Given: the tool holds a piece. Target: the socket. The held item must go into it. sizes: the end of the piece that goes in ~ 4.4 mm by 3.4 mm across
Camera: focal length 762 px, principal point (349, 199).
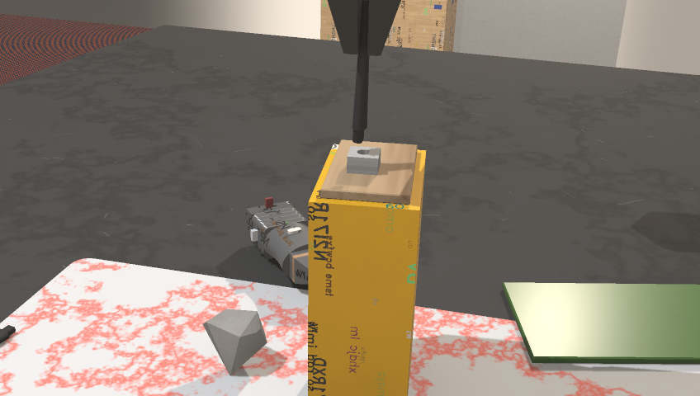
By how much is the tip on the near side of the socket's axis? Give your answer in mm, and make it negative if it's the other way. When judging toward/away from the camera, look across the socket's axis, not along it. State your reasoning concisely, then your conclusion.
Tip at (358, 141), socket at (364, 152)
Gap along the axis ≈ 4.0 mm
Pushed straight in, it lands at (358, 152)
Its miss has a component of 0.9 px to the near side
Scale that way ≈ 1.05 px/mm
Offset = 0.9 / 1.05 = 0.9 mm
Final answer: 0.9
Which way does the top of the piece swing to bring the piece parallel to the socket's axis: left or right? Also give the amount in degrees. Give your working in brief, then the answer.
Tip at (358, 141)
30 mm back along its center line: (363, 52)
If it were straight, that would be at (361, 53)
The difference has a component of 1.9 px right
At about 3.12 px/mm, that's 1.9 / 3.12 = 0.6 mm
Its top leans asin(0.6 / 30) = 1° that way, so its tip points left
Final answer: left, 1°
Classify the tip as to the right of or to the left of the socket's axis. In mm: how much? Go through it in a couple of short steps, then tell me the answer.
Tip at (358, 141), socket at (364, 152)
Gap along the axis ≈ 4.0 mm
Pushed straight in, it lands at (358, 152)
Its miss has a component of 5.8 px left
Scale that way ≈ 2.95 px/mm
Offset = 5.8 / 2.95 = 2.0 mm
Final answer: left, 2.0 mm
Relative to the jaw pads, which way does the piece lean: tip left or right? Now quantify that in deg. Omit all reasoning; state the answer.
0°
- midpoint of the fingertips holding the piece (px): (364, 44)
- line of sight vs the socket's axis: 69°
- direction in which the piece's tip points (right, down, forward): [-0.05, 0.92, 0.38]
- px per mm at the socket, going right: 2.9
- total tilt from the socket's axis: 2°
